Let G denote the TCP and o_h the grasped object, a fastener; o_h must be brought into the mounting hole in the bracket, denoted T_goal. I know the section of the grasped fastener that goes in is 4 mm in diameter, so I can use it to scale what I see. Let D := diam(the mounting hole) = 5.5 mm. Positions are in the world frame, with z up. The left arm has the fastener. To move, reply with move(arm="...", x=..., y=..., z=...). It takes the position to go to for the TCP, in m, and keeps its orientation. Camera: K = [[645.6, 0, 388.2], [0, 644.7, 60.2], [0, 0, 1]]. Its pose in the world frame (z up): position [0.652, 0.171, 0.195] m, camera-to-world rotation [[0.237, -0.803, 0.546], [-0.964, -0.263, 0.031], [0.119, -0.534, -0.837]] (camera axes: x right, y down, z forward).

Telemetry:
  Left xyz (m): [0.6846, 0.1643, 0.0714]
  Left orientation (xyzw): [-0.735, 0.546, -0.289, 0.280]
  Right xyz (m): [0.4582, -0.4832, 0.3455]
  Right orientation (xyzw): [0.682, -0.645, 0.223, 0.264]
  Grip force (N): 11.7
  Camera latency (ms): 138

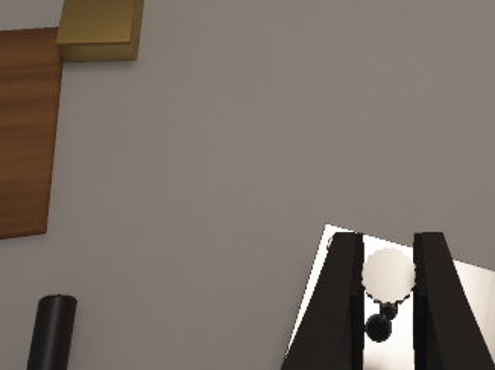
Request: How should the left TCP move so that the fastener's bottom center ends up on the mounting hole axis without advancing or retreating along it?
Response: move(arm="left", x=0.6858, y=0.1641, z=0.0714)
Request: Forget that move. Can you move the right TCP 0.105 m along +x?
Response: move(arm="right", x=0.5632, y=-0.4832, z=0.3455)
